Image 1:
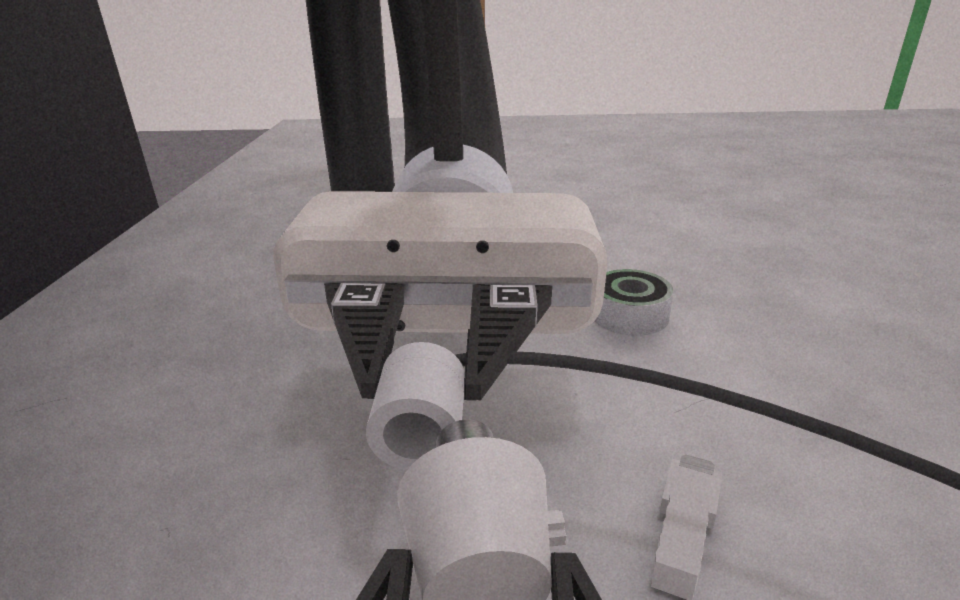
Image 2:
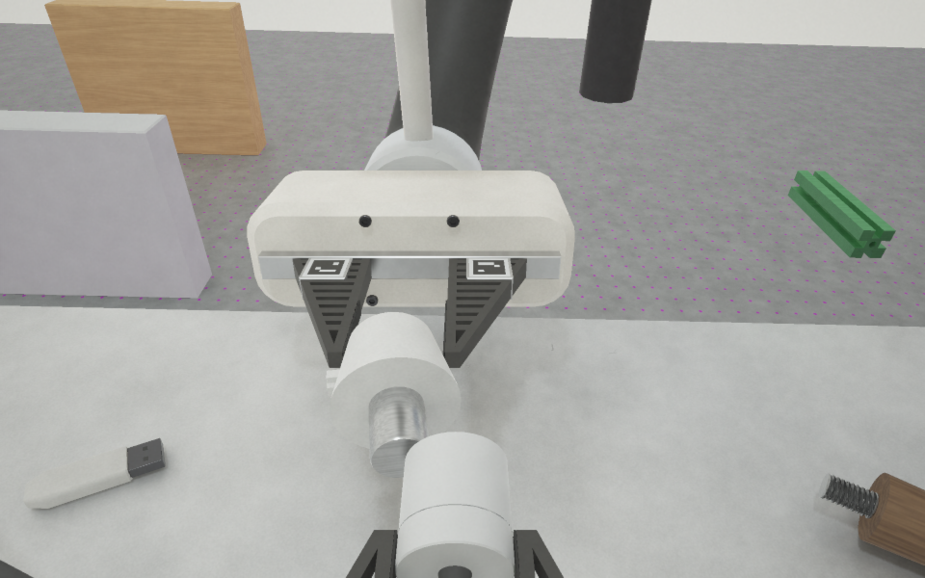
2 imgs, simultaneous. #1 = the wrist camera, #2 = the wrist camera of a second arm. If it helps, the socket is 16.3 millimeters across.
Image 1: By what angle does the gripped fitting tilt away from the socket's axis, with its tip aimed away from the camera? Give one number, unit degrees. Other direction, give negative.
-1
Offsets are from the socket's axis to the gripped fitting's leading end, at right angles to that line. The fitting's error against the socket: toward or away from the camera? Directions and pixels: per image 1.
Toward
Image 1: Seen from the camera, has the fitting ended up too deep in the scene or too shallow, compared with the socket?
Too shallow
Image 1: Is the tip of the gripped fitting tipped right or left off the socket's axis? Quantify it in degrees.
left, 9°
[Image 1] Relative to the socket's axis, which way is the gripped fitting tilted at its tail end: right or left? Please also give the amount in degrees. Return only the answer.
right, 9°
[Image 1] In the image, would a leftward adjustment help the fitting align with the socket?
Yes
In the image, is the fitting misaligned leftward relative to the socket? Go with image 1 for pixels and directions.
No
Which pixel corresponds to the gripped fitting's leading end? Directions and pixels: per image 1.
x=464, y=440
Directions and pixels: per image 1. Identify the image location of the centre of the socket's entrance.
x=413, y=436
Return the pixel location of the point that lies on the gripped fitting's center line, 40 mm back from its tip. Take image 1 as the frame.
x=485, y=575
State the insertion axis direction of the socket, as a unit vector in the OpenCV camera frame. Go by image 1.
[0.02, -0.48, 0.88]
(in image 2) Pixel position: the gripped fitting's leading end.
x=400, y=458
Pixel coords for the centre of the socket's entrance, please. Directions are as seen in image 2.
x=456, y=464
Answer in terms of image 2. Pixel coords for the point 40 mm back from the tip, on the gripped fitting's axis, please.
x=392, y=354
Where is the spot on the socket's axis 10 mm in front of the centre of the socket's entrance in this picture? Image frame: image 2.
x=456, y=432
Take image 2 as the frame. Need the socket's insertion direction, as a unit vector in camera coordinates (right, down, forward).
[0.00, 0.60, -0.80]
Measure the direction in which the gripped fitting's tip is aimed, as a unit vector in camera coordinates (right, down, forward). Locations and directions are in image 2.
[0.15, 0.56, -0.81]
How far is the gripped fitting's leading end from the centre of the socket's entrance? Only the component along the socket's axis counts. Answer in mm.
1.5 mm
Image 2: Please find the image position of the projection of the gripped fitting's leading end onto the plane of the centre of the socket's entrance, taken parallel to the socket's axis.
x=400, y=464
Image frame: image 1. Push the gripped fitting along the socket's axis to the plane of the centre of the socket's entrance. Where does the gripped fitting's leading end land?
x=464, y=436
